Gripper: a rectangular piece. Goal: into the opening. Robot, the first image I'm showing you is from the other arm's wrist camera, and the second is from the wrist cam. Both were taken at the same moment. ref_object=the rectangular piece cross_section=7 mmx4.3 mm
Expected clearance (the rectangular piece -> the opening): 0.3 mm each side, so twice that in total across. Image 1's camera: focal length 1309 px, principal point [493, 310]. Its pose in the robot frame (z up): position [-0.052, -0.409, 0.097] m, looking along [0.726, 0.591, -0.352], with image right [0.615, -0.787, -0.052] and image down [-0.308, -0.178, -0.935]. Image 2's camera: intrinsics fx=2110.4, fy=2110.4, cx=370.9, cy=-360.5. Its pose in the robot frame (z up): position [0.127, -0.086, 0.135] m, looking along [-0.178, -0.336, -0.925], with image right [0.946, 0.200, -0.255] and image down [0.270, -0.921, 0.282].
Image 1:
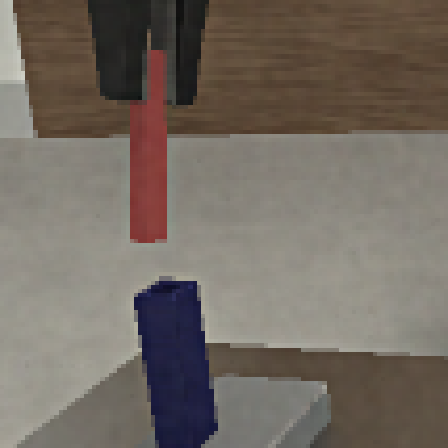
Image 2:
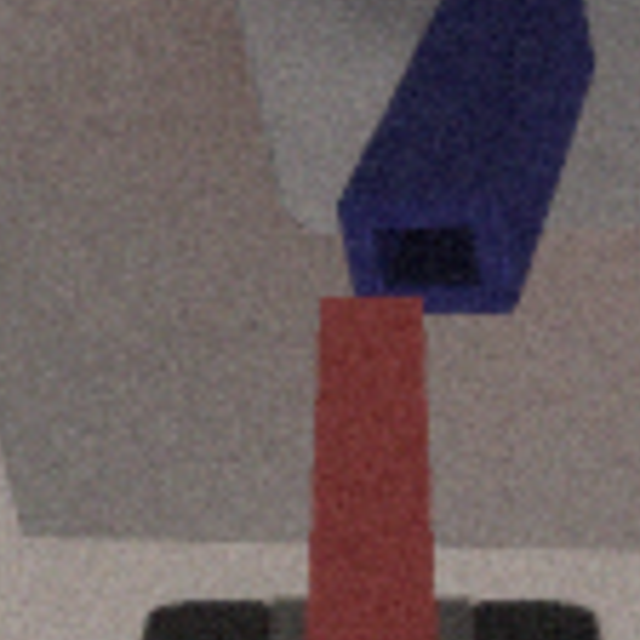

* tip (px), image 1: [148, 241]
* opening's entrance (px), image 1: [165, 288]
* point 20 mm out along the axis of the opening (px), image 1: [152, 201]
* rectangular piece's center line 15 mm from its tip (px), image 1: [148, 172]
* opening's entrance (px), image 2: [424, 259]
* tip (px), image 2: [371, 324]
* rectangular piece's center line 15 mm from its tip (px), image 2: [371, 460]
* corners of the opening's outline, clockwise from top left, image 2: [370, 231], [468, 228], [479, 287], [381, 288]
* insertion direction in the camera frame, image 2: [0.26, -0.28, 0.92]
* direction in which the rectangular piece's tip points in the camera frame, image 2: [0.00, -0.25, 0.97]
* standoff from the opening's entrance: 11 mm
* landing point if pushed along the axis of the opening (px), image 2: [410, 235]
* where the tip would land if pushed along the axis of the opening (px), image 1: [155, 289]

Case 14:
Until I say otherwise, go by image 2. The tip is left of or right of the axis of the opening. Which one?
left

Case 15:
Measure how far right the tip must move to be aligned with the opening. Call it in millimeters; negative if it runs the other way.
+2

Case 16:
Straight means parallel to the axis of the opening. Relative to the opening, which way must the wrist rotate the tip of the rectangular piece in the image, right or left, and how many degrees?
Right, 13 degrees

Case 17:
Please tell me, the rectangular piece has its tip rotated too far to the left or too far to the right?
Too far to the left.

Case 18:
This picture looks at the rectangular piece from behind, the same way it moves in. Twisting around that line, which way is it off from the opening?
Clockwise.

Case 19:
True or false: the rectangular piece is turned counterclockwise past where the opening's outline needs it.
False

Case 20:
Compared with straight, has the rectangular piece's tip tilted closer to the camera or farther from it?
Farther from the camera.

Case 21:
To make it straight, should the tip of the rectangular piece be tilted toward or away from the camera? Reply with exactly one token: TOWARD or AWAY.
TOWARD

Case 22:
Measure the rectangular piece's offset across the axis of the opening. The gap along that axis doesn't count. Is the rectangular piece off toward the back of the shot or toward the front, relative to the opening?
Toward the front

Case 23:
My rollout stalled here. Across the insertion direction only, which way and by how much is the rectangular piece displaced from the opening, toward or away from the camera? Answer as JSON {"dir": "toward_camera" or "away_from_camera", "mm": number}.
{"dir": "toward_camera", "mm": 1}

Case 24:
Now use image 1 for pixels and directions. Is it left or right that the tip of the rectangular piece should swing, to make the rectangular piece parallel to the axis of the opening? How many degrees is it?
right, 8 degrees

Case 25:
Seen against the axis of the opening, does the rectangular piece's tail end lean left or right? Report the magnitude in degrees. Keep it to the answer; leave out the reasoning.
right, 8 degrees
